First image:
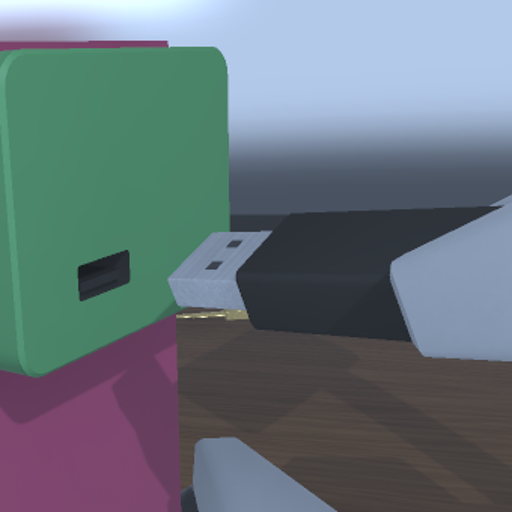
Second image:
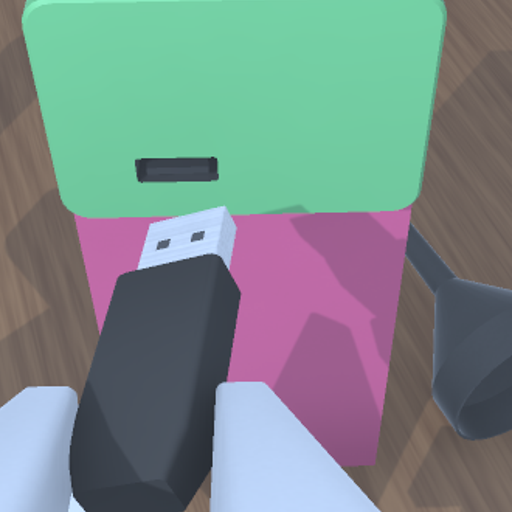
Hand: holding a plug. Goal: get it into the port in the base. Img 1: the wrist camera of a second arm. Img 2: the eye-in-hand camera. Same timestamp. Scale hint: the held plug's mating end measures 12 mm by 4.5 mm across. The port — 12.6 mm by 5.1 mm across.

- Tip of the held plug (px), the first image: [195, 268]
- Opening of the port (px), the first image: [105, 274]
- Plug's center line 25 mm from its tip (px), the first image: [368, 271]
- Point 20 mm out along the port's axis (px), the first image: [230, 289]
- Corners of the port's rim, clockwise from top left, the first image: [77, 266], [129, 248], [130, 282], [79, 302]
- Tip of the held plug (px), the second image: [193, 225]
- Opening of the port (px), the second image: [177, 170]
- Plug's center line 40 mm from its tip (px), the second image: [139, 458]
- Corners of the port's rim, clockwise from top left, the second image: [134, 158], [217, 156], [218, 180], [137, 182]
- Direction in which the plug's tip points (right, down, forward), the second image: [0.09, -0.64, 0.76]
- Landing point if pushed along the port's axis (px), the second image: [195, 162]
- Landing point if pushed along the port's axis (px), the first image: [116, 260]

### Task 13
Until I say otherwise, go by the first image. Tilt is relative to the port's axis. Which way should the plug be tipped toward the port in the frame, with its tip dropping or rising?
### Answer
rising

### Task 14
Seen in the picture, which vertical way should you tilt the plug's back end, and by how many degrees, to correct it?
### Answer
Down, 4°

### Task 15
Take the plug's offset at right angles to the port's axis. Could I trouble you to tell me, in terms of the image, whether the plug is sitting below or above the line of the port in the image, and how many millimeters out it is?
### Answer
Above, 2 mm

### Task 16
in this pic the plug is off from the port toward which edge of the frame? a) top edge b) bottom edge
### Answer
a

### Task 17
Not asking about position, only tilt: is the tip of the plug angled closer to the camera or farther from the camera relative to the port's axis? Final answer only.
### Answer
Farther

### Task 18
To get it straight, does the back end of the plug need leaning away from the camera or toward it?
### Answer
Away from the camera

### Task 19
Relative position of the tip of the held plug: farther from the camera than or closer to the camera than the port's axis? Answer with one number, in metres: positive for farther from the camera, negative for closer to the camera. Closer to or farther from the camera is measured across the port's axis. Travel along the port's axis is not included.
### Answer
0.002

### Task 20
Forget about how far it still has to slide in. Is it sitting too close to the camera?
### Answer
No

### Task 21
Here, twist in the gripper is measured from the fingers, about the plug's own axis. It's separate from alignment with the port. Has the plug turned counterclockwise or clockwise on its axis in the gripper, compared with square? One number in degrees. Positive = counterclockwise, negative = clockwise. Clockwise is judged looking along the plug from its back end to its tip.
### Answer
21

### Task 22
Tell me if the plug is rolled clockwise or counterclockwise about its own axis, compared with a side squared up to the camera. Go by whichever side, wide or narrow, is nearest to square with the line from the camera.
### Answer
Counterclockwise

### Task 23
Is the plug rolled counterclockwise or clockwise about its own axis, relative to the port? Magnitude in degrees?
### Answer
Counterclockwise, 21°

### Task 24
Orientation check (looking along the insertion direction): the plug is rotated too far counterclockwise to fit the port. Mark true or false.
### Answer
True

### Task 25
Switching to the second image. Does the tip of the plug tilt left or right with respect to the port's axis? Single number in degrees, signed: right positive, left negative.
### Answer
7

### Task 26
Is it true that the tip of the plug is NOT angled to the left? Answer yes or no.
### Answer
yes
